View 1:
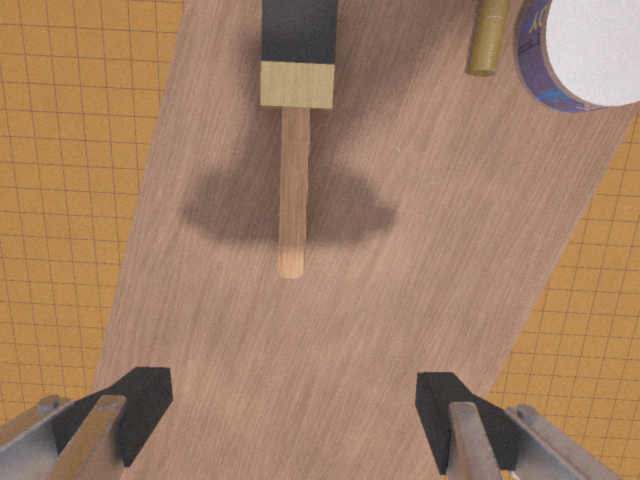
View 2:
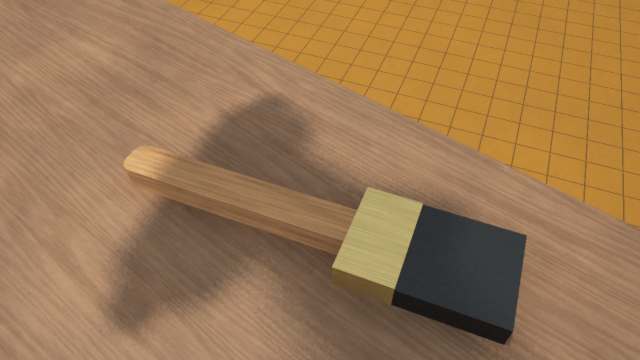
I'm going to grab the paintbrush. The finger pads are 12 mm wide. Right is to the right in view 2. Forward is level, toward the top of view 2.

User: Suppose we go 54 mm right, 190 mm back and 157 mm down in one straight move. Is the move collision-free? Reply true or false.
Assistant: false
